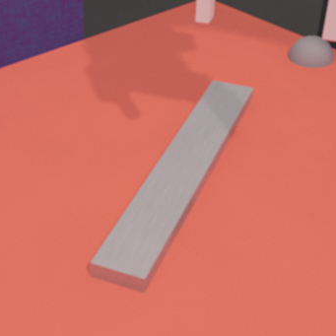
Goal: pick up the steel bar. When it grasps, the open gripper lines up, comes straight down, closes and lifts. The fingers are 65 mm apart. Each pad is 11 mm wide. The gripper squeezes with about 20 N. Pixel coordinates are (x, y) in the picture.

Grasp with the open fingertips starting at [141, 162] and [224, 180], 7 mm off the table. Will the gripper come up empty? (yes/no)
no
